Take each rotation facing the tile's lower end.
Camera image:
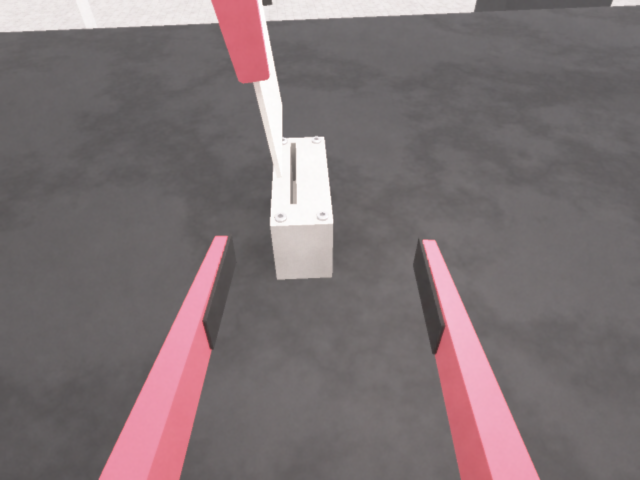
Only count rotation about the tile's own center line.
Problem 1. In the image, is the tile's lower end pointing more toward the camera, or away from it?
Away
